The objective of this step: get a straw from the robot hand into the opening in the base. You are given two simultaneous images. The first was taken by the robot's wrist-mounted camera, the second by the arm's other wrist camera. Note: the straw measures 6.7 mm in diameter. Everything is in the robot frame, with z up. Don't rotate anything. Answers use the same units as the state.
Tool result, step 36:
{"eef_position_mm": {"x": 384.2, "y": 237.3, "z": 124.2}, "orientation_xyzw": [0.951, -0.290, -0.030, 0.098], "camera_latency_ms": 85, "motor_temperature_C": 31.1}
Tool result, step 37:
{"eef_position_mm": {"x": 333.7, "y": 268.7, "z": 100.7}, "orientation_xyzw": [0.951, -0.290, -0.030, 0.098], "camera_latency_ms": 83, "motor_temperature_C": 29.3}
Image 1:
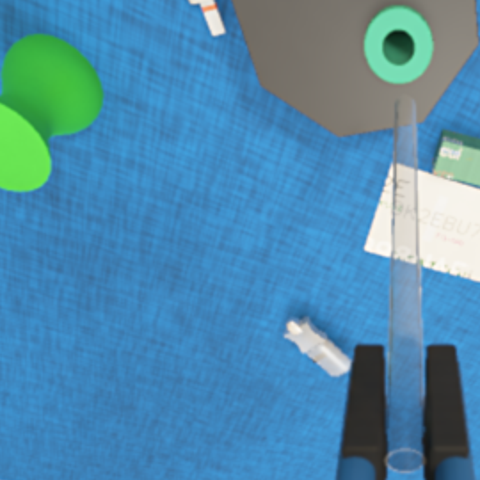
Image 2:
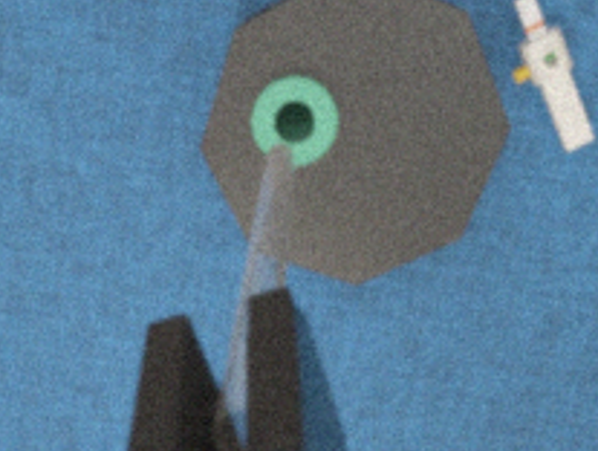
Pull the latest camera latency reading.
83 ms
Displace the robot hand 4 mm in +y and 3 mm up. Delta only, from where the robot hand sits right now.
{"x": 0.0, "y": 4.0, "z": 3.0}
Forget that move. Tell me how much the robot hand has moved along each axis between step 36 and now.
{"x": -50.5, "y": 31.4, "z": -23.5}
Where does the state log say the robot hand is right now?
{"x": 333.7, "y": 268.7, "z": 100.7}
